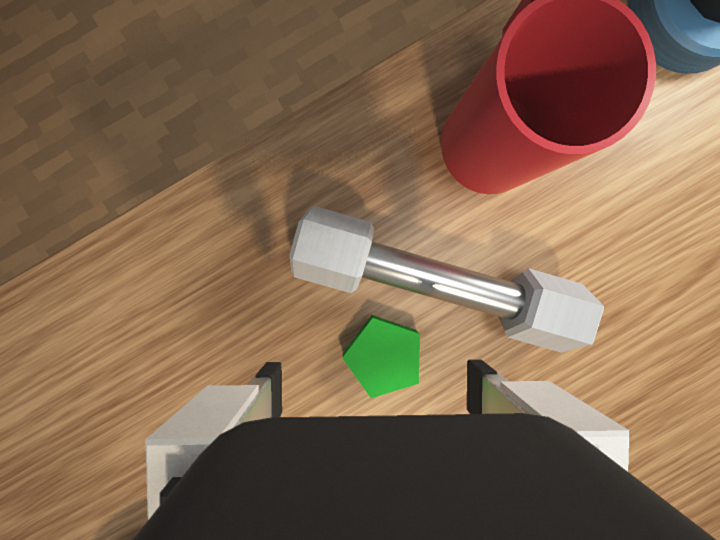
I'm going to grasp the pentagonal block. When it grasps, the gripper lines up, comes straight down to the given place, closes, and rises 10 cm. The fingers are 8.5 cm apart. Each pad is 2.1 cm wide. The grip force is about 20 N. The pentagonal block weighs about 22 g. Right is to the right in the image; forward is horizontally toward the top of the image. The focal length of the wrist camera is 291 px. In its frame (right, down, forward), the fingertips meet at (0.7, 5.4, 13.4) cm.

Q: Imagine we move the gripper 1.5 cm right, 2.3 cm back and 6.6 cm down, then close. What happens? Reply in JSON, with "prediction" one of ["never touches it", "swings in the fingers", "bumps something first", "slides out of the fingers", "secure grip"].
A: {"prediction": "secure grip"}

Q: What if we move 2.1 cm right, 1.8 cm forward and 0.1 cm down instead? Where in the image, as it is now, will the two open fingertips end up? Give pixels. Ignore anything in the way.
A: (329, 347) and (512, 345)

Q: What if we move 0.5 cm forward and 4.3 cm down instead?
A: (299, 347) and (438, 346)
